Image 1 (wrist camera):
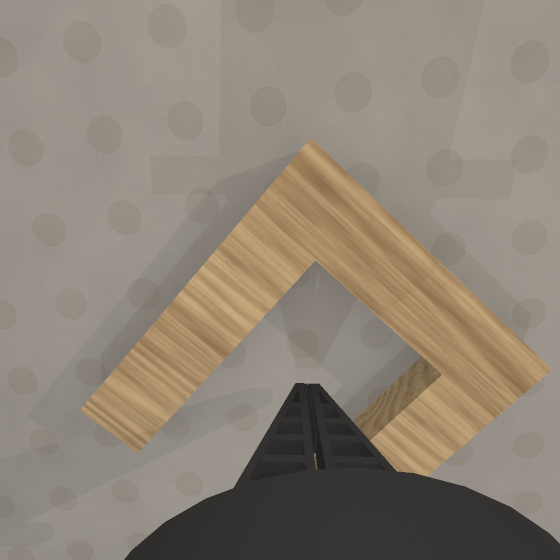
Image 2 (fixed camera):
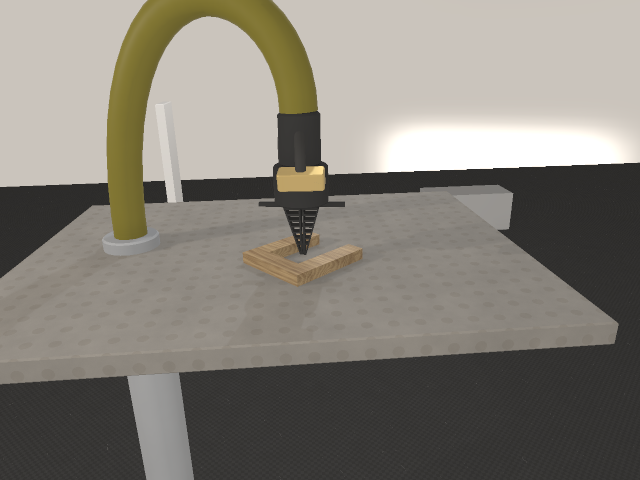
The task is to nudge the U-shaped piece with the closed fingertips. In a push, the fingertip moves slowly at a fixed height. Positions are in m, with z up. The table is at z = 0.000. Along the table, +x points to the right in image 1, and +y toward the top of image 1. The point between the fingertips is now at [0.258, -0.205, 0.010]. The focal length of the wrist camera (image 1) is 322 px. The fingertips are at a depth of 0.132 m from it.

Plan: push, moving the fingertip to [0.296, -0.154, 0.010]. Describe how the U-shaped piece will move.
It slides along with almost no turn.
